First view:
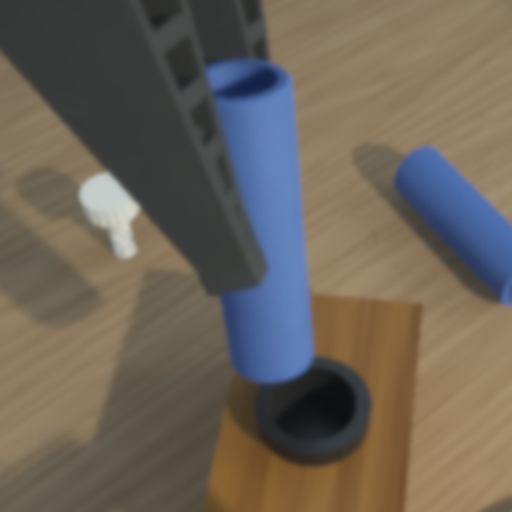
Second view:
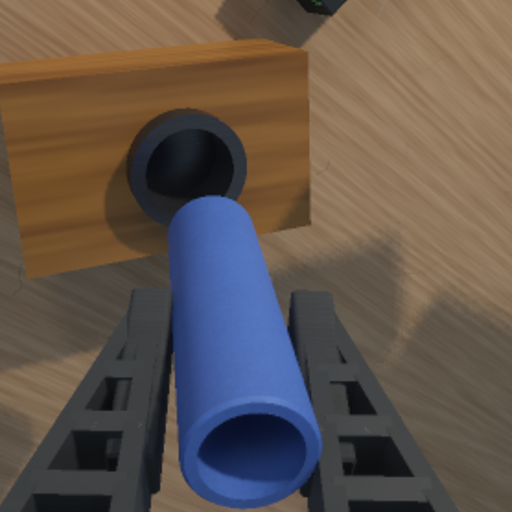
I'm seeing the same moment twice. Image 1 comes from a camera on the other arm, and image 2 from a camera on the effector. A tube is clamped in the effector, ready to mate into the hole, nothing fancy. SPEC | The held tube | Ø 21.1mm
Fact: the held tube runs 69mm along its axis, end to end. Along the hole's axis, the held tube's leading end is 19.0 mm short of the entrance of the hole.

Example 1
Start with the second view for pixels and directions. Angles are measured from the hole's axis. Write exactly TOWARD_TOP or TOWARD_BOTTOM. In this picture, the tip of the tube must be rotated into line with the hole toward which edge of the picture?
TOWARD_BOTTOM
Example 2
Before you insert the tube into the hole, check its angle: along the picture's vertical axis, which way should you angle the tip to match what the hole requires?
Down
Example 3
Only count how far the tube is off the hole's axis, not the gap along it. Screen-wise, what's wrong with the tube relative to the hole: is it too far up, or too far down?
It's too far down on the screen.
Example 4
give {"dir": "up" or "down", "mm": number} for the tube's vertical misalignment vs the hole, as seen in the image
{"dir": "down", "mm": 10.1}
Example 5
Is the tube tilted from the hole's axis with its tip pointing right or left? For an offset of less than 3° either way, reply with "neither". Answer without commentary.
Right
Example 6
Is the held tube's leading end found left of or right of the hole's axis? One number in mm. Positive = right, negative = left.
-0.2
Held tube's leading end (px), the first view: x=271, y=355
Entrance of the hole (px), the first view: x=312, y=403
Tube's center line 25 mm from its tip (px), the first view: x=261, y=271
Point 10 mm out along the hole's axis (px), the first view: x=311, y=381
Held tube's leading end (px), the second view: x=211, y=235
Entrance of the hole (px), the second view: x=190, y=172
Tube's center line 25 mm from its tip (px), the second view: x=221, y=291
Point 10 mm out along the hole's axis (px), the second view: x=201, y=184
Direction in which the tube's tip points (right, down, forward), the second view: [-0.10, -0.34, 0.93]
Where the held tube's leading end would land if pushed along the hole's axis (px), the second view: x=190, y=208
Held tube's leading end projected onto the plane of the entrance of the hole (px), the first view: x=276, y=397
